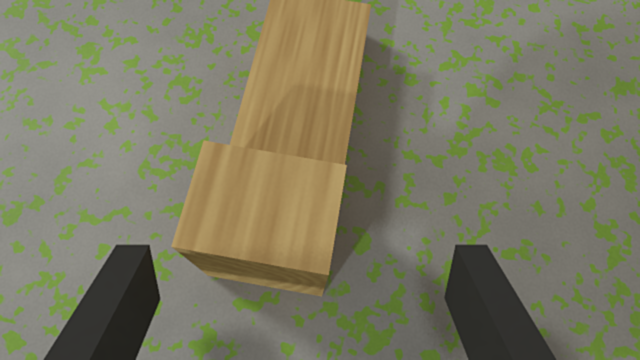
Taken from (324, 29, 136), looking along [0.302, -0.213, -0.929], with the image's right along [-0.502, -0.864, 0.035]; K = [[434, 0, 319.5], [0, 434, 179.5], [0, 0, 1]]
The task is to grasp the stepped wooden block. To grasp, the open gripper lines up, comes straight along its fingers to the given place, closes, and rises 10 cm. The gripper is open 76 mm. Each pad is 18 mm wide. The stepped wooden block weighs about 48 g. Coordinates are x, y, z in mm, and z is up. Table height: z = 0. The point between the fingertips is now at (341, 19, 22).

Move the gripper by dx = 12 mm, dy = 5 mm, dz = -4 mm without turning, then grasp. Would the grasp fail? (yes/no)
no

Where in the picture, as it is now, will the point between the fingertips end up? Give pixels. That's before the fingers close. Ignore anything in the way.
(266, 243)

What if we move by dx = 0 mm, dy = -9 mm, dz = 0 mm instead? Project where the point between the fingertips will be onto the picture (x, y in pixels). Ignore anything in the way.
(334, 251)
